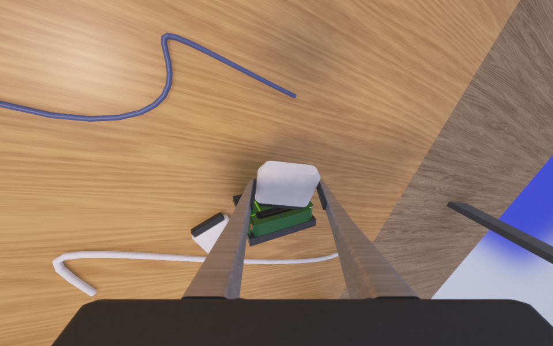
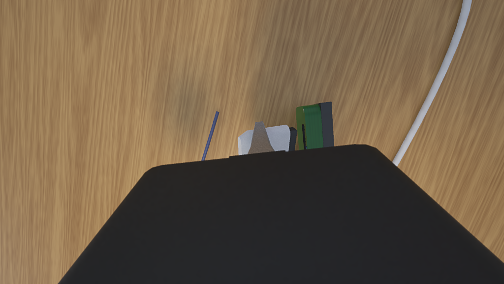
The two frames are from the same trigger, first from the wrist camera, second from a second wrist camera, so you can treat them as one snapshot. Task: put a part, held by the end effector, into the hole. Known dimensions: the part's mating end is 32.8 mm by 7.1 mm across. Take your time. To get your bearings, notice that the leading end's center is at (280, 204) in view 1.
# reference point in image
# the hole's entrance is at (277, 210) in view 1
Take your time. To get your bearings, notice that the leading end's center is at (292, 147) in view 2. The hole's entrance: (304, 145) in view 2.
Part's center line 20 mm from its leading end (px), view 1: (285, 188)
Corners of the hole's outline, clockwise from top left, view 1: (255, 212), (293, 202), (297, 208), (258, 219)
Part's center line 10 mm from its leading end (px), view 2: (280, 149)
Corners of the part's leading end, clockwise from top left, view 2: (292, 126), (297, 130), (292, 167), (288, 162)
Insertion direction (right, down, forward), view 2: [0.99, -0.11, -0.09]
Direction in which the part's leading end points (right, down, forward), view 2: [0.94, -0.16, 0.30]
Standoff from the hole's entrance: 10.4 mm
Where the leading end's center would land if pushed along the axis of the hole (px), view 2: (306, 146)
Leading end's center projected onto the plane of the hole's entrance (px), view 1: (280, 214)
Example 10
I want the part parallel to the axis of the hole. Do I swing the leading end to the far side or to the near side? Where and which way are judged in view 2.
Near side
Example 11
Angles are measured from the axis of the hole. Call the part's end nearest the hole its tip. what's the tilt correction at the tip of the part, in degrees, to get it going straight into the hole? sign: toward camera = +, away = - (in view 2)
+22°
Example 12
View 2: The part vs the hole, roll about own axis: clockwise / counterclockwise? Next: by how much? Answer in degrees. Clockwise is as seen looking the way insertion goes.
22° clockwise
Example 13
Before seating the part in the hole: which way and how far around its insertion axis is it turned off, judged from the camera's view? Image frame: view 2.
clockwise 22°
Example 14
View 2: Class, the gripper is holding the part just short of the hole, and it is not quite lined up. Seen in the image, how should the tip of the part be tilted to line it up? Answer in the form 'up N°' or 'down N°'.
down 4°
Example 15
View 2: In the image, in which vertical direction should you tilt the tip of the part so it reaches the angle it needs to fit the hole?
Down
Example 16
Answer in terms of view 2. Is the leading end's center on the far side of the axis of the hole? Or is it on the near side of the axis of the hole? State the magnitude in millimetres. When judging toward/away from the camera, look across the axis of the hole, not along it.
5.6 mm to the near side
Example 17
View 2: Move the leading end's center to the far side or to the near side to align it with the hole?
Far side
